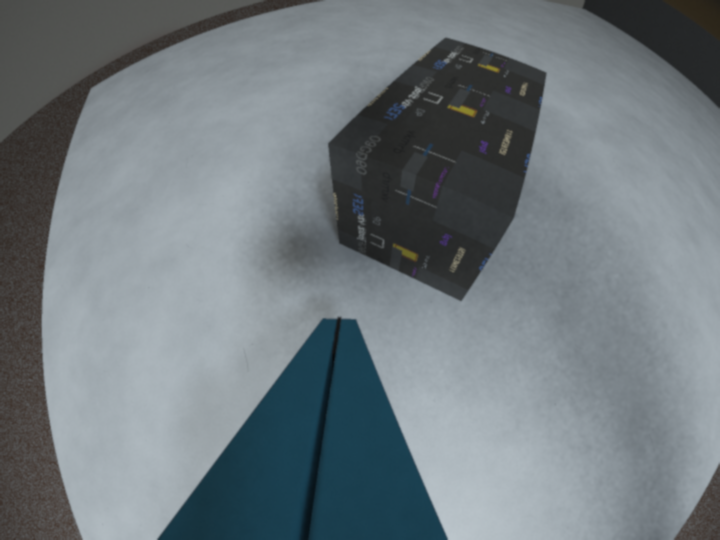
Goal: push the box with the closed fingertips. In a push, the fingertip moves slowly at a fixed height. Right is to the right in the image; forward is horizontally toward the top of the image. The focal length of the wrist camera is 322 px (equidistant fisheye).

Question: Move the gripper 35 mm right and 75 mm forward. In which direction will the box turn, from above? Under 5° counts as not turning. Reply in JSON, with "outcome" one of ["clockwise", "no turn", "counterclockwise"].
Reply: {"outcome": "no turn"}

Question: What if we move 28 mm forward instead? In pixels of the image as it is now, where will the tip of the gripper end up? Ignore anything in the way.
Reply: (341, 273)

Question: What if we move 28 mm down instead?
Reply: (344, 351)

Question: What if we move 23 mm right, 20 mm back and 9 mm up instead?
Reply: (401, 379)

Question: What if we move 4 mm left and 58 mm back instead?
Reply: (325, 482)

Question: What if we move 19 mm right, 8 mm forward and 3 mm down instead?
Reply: (385, 318)

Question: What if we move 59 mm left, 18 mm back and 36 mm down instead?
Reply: (231, 384)

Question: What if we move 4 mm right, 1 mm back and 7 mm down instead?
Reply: (351, 342)

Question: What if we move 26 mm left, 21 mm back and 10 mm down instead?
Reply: (278, 388)
